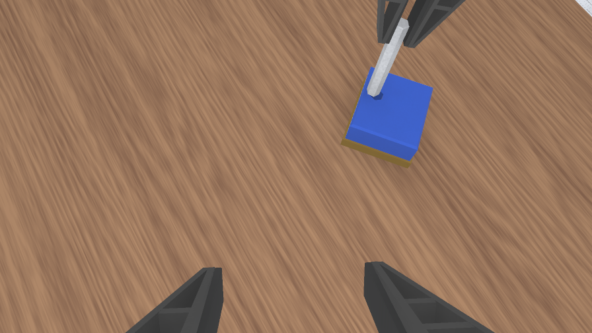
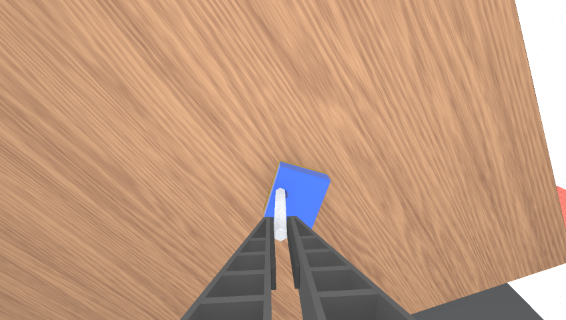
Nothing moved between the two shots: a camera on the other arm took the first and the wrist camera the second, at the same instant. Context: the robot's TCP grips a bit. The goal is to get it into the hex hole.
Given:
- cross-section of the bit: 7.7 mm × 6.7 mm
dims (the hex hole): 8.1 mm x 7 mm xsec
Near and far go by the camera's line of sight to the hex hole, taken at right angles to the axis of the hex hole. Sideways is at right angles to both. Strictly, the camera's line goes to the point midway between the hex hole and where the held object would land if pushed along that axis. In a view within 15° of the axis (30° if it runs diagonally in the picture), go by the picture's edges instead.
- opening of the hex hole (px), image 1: (376, 94)
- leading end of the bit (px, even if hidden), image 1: (372, 91)
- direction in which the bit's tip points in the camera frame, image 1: [-0.09, 0.45, 0.89]
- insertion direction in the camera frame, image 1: [-0.09, 0.45, 0.89]
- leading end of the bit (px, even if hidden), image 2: (280, 192)
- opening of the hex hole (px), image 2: (283, 194)
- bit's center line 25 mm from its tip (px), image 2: (280, 209)
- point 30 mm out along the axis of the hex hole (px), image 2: (284, 215)
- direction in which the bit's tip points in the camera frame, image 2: [0.00, -0.30, 0.95]
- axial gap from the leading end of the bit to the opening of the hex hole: 0.1 mm
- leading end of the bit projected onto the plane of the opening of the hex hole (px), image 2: (280, 192)
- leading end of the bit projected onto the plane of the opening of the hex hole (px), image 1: (372, 91)
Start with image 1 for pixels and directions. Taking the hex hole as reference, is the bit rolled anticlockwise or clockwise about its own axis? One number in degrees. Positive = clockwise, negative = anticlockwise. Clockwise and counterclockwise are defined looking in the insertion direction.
-22
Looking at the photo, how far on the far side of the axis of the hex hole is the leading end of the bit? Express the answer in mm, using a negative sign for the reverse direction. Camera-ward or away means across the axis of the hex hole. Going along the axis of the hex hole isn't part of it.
+0.8
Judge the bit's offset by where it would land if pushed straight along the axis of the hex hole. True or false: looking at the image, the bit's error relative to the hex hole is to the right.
False
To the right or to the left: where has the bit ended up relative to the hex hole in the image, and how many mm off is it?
To the left, 2.7 mm
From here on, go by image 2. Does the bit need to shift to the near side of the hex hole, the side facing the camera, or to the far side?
far
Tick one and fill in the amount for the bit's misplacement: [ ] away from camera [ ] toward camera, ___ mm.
Toward camera, 1.7 mm
